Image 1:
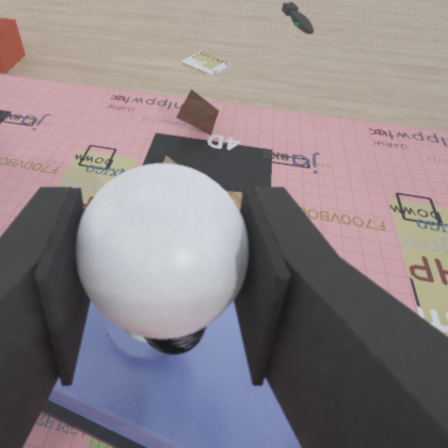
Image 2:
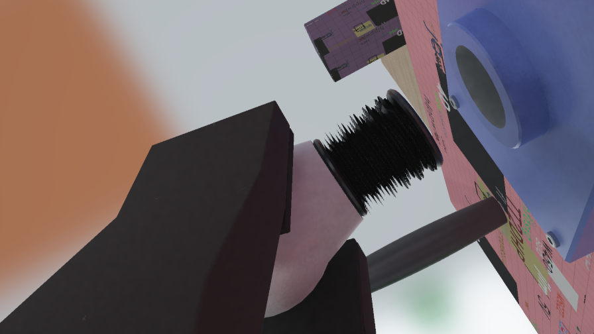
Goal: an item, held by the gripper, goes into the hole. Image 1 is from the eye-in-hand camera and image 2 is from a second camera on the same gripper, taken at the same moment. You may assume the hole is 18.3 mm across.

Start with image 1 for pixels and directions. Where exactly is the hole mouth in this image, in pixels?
[149, 311]
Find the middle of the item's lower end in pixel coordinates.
[173, 321]
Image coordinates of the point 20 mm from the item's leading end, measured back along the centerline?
[168, 286]
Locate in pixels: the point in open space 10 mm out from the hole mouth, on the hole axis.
[148, 295]
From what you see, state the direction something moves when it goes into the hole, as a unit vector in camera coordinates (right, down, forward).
[0.00, 0.69, 0.73]
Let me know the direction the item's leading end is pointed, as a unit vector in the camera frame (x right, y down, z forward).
[0.08, 0.64, 0.77]
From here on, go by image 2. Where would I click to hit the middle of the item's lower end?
[417, 126]
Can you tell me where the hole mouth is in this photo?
[479, 87]
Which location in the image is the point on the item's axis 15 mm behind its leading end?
[346, 173]
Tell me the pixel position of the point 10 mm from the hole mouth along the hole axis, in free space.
[433, 111]
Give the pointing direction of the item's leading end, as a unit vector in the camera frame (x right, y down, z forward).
[0.83, -0.56, -0.07]
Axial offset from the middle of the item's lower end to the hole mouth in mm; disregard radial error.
15.8 mm
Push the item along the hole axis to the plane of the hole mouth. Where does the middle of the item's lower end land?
[499, 83]
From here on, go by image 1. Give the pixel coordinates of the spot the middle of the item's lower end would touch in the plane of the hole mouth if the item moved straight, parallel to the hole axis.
[172, 344]
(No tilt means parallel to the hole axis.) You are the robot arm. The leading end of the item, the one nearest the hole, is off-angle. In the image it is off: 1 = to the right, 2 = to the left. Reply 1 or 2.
1
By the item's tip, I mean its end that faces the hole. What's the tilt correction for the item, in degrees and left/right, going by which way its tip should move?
5° left
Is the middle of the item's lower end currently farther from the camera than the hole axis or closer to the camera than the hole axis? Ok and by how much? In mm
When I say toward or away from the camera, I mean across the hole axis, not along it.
10.1 mm closer
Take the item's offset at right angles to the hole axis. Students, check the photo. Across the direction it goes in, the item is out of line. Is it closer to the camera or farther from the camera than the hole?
Closer
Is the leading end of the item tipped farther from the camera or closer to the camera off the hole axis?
farther
